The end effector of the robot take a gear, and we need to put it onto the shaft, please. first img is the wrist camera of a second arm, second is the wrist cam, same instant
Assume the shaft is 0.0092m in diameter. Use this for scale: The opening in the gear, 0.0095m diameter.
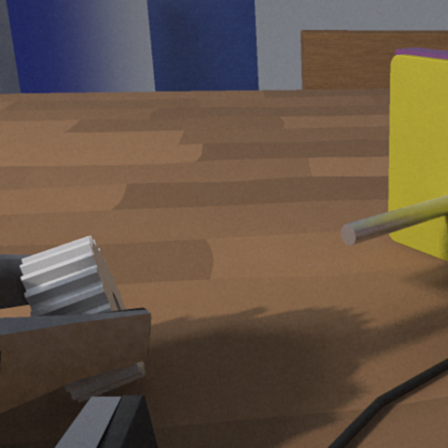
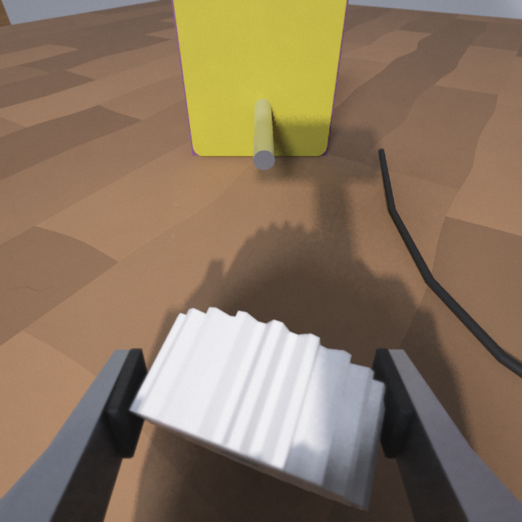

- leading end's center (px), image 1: [118, 305]
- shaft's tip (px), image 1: [348, 234]
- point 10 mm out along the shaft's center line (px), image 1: [329, 240]
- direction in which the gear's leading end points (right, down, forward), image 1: [0.89, -0.35, 0.29]
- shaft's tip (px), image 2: [264, 160]
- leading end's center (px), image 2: [274, 363]
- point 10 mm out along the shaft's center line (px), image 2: [264, 171]
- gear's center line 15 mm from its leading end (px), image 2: [251, 432]
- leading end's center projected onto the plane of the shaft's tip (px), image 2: [267, 159]
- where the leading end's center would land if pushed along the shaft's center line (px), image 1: [350, 235]
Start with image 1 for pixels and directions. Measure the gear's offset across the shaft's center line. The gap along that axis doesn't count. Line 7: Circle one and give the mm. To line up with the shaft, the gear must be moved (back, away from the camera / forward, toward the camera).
Back, away from the camera, 1.5 mm
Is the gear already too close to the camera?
Yes
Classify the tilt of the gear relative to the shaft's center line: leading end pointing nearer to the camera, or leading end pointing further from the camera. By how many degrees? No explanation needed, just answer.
nearer, 24.5°
